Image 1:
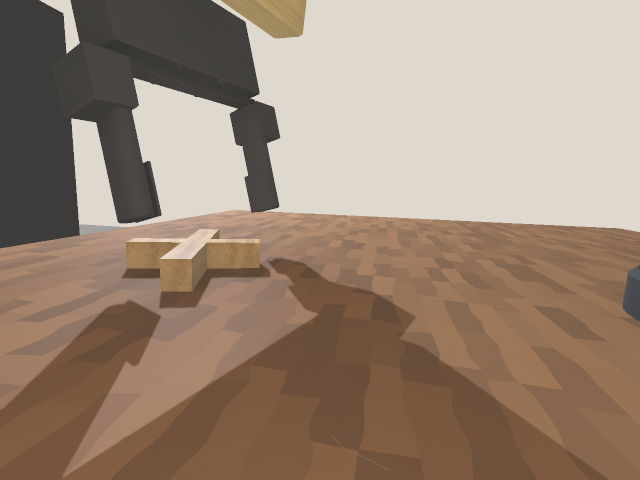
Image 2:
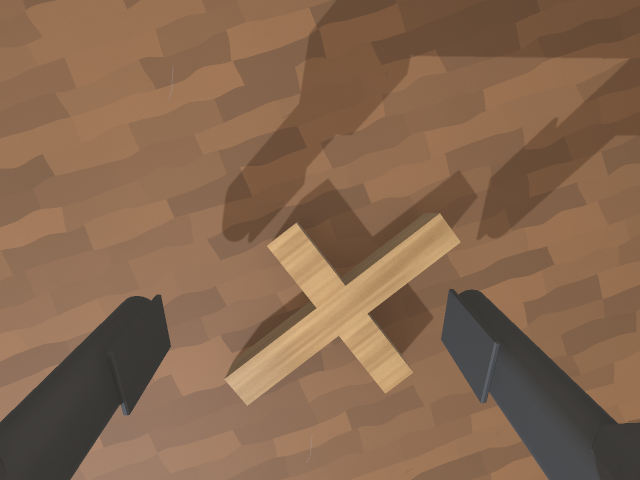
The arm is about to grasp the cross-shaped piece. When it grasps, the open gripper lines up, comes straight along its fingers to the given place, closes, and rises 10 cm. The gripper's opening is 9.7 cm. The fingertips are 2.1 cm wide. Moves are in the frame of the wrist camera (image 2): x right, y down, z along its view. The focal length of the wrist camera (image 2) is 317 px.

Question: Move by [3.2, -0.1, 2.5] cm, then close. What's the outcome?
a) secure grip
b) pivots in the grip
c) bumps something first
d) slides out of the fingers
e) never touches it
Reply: a

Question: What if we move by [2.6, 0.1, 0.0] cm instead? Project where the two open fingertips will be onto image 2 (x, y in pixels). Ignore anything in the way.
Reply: [241, 324] and [516, 318]

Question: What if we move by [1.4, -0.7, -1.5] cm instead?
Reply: [188, 309] and [509, 302]

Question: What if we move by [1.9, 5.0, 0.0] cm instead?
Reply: [223, 467] and [499, 456]
